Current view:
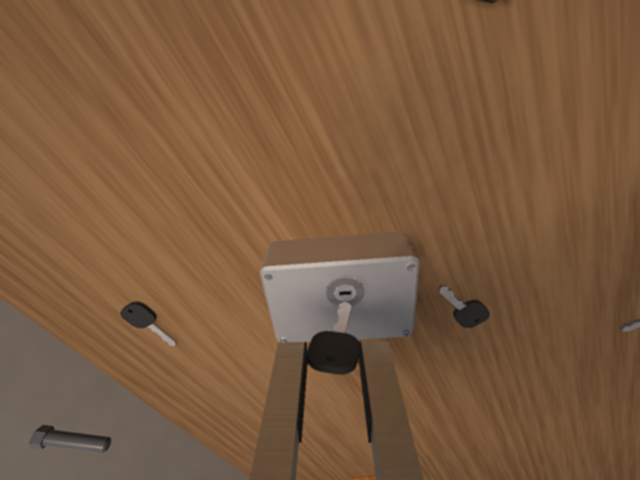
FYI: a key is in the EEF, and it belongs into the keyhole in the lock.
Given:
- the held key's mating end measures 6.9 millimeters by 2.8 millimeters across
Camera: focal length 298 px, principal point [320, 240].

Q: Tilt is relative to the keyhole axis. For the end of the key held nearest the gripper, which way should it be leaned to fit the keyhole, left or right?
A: right
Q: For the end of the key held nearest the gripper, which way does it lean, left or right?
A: left
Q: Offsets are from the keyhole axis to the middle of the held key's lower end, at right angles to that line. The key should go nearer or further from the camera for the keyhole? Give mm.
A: Nearer, 1.8 mm.
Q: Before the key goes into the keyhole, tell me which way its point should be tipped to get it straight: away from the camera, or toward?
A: Toward
